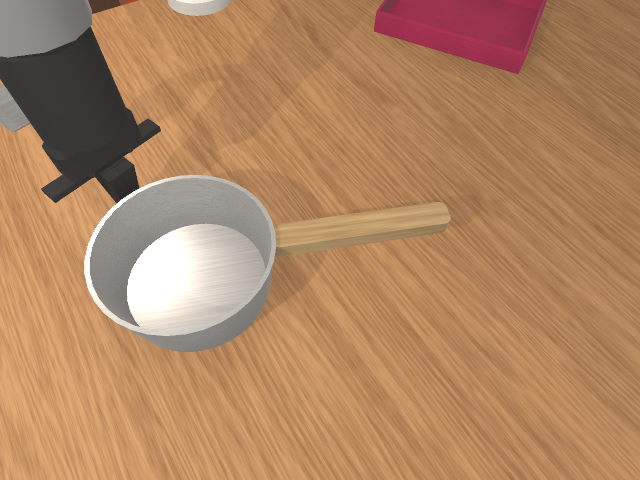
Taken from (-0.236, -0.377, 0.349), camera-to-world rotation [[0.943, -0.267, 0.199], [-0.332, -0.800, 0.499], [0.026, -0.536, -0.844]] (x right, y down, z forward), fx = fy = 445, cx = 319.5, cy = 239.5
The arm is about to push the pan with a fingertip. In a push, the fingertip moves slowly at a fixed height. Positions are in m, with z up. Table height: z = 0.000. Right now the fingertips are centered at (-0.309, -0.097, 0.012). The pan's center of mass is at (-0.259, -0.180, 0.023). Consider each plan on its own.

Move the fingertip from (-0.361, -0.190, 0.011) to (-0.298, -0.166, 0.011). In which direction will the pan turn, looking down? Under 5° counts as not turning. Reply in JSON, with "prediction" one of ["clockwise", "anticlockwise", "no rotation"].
{"prediction": "clockwise"}

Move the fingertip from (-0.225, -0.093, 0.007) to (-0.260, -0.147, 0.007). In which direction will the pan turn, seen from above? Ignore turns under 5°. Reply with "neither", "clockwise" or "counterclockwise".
counterclockwise

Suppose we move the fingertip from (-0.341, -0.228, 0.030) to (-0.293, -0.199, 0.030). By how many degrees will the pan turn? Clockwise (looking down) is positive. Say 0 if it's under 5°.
0

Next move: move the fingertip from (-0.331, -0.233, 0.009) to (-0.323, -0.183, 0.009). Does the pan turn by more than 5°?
Yes.
